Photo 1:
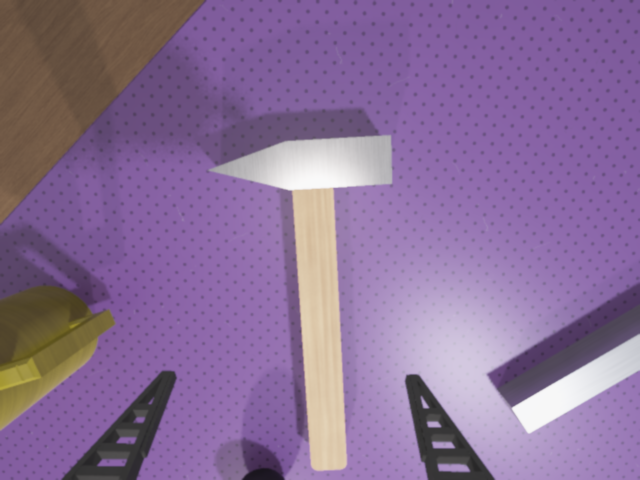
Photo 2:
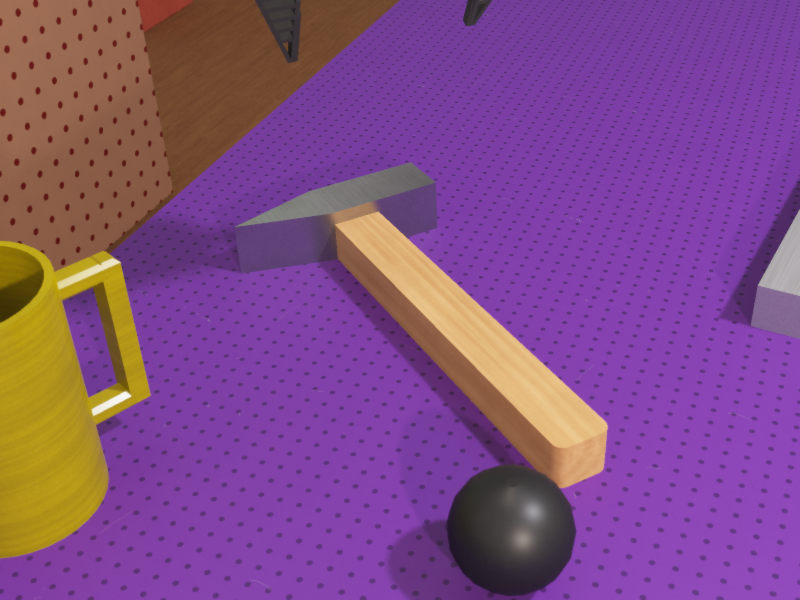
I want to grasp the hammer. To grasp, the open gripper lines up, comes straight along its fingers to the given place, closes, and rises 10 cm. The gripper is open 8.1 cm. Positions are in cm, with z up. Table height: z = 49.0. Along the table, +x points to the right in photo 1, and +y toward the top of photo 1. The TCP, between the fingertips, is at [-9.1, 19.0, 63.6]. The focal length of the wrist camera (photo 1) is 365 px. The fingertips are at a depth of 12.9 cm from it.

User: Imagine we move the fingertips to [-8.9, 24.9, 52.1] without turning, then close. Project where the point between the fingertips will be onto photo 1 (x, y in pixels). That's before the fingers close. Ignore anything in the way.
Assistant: [306, 193]

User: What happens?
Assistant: The fingers miss it, and close on air.
